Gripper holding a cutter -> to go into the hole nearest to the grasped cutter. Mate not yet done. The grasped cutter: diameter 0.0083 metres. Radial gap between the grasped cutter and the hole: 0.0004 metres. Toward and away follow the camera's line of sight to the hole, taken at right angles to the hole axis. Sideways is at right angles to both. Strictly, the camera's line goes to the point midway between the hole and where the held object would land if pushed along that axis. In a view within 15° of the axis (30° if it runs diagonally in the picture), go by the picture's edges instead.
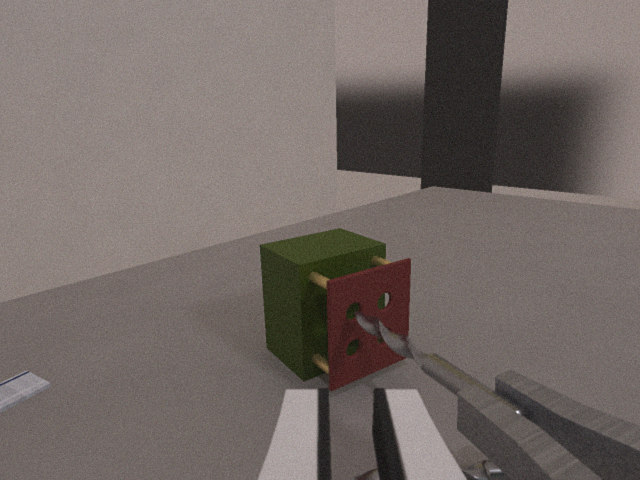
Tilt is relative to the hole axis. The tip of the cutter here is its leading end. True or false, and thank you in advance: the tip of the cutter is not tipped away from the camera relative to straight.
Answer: False

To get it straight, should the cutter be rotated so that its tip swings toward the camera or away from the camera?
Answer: Toward the camera
